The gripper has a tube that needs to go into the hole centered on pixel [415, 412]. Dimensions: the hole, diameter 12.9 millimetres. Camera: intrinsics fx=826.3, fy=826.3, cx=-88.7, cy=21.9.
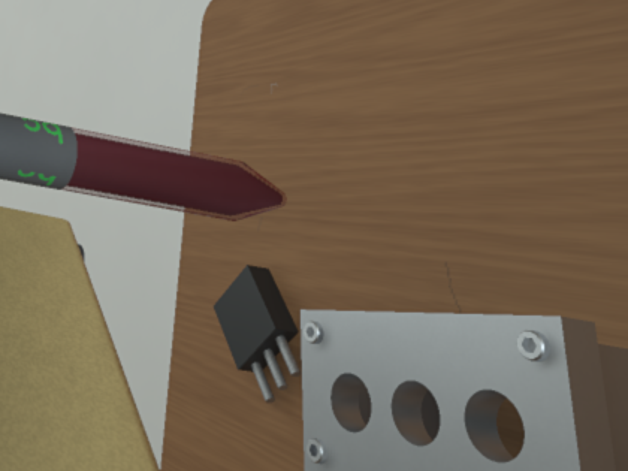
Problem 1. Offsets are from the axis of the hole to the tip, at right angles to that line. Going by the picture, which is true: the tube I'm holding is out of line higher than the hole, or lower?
higher

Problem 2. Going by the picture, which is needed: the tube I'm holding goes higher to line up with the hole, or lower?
lower

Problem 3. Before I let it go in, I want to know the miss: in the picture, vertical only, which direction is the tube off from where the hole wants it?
Up

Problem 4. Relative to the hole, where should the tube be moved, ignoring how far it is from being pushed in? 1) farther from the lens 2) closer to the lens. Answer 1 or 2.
1

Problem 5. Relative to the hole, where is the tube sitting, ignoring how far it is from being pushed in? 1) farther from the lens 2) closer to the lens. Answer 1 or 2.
2

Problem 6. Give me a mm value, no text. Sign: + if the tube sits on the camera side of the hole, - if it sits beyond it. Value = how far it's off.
8.7
